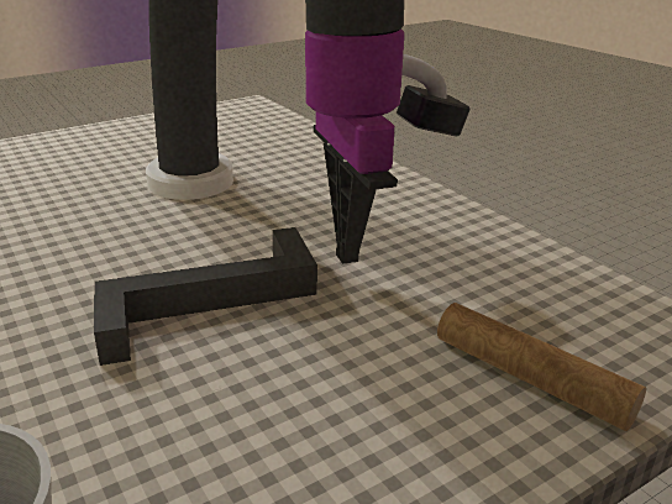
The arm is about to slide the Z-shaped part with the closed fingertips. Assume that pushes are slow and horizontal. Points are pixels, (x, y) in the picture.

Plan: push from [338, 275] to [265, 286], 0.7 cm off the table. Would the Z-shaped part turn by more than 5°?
No
